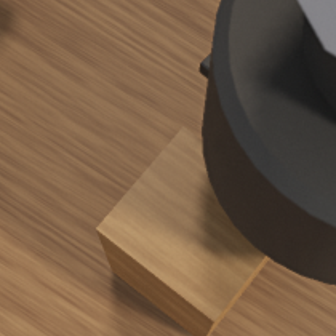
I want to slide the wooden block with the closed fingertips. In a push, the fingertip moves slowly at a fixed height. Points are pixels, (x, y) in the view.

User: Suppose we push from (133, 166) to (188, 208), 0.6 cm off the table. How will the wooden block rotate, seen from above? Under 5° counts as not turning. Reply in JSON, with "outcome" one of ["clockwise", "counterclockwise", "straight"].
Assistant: {"outcome": "clockwise"}
